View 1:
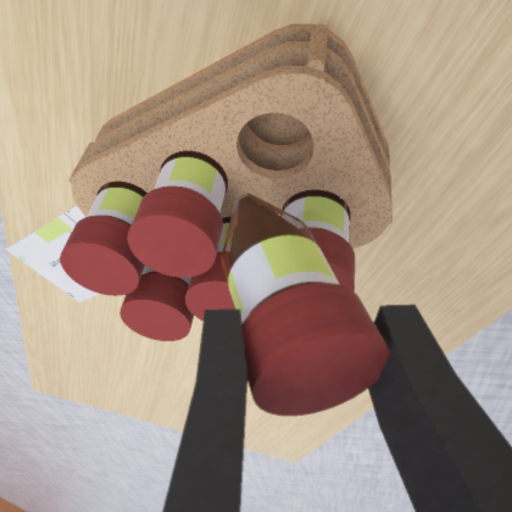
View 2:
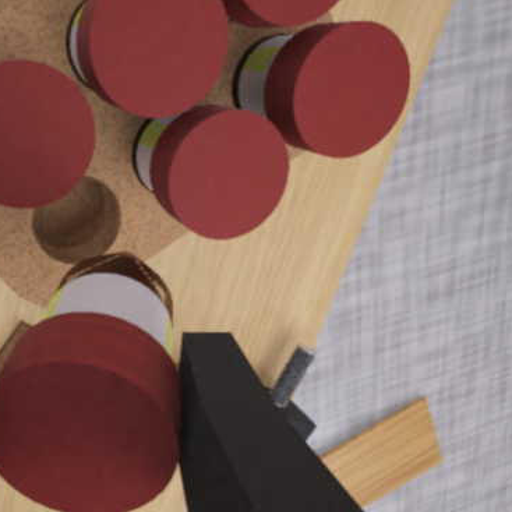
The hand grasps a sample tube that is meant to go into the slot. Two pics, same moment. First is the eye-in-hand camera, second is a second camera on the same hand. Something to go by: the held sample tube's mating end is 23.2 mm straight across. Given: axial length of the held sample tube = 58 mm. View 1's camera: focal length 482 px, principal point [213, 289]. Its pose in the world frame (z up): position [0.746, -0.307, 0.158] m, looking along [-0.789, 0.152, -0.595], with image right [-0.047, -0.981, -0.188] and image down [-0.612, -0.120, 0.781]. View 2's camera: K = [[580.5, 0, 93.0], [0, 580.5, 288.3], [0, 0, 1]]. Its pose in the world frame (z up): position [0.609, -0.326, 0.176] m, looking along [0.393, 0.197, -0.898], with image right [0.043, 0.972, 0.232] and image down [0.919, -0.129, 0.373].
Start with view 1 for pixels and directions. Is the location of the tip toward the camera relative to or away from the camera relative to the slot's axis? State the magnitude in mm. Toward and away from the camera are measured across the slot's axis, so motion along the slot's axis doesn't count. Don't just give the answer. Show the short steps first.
View 1: tip at [245, 201], slot at [274, 147]
View 2: tip at [126, 262], slot at [77, 221]
Let g be the gap along the axis, d the offset away from view 1's camera, and s the offset to the right in view 1
s ≈ -5.2 mm
In view 1 it looks 15.3 mm out along the axis: 0.59 g + 0.81 d + 0.02 s = 15.3
In view 2 it looks 14.0 mm out along the axis: 0.34 g - 0.72 d - 0.61 s = 14.0
Solving: g = 28.4 mm, d = -1.6 mm
Answer: Toward, 1.6 mm

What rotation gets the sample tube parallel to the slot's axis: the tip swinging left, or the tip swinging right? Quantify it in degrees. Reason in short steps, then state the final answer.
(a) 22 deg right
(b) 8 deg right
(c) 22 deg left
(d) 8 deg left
Tip at [245, 201]
50 mm back along its center line: [306, 344]
If it were straight, that would be at [210, 358]
The difference has a component of 90.1 px right
At about 4.77 px/mm, that's 90.1 / 4.77 = 18.9 mm
Its tail end leans asin(18.9 / 50) = 22° that way, so its tip points left
Answer: a

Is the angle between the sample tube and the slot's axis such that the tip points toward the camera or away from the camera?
Away
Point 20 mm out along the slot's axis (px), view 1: [266, 189]
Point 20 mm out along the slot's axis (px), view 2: [95, 244]
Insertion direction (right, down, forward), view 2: [-0.23, -0.37, 0.90]
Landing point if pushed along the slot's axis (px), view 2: [96, 227]
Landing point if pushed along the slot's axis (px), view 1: [259, 140]
